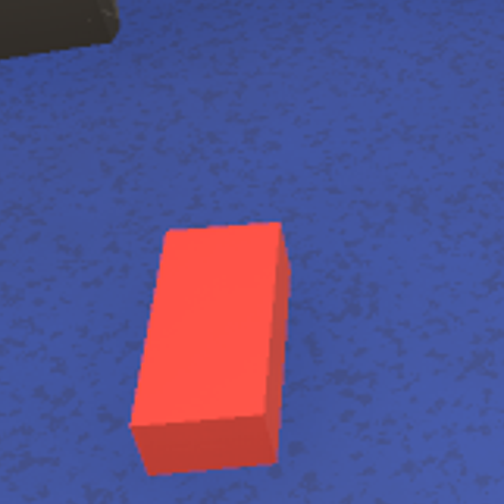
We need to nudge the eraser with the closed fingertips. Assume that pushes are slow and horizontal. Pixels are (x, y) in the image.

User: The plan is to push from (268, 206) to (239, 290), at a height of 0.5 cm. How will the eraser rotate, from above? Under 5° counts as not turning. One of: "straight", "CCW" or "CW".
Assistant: straight
